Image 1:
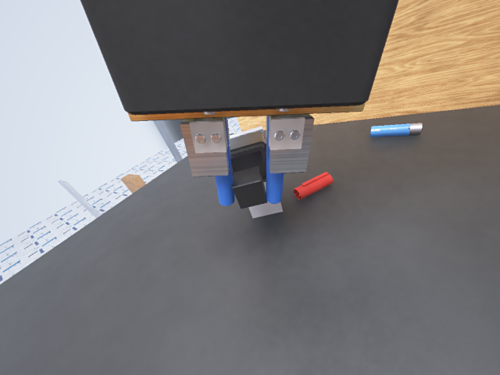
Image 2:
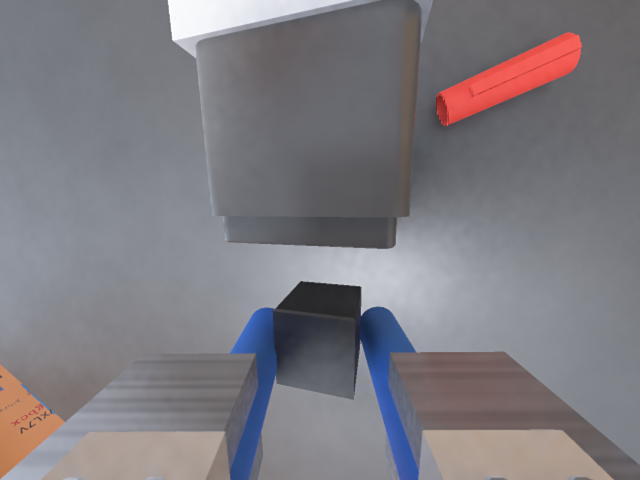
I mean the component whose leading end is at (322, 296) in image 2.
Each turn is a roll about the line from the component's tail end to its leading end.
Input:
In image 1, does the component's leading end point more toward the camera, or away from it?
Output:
Away

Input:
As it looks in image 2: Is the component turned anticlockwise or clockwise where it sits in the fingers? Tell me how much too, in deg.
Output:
14 degrees clockwise

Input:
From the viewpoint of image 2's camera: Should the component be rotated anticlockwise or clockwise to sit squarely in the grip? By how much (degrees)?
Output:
14 degrees anticlockwise
